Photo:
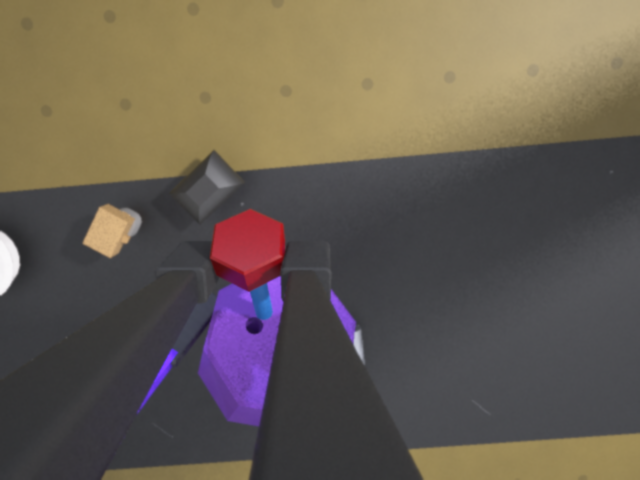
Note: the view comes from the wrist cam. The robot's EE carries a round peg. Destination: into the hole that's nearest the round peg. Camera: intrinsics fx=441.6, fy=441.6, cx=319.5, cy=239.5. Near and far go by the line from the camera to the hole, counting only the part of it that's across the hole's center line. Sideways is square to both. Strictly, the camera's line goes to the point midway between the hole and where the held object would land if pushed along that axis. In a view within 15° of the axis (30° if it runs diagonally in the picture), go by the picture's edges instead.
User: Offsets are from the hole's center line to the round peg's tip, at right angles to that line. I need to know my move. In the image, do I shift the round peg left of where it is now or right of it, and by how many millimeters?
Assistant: Left of it, 0.8 mm
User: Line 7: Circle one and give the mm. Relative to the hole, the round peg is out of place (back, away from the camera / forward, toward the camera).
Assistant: Back, away from the camera, 3.6 mm
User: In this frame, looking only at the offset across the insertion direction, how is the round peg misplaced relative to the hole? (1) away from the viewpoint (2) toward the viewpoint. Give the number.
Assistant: 1
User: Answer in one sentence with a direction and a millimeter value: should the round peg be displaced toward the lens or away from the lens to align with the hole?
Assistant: It should be displaced 3.6 mm toward the lens.
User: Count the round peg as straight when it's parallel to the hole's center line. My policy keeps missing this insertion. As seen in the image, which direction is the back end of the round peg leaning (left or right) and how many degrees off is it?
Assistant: Left, 17 degrees
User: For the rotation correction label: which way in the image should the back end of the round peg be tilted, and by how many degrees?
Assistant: Right, 17°
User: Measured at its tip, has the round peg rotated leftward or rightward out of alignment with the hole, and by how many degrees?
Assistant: Rightward, 17°
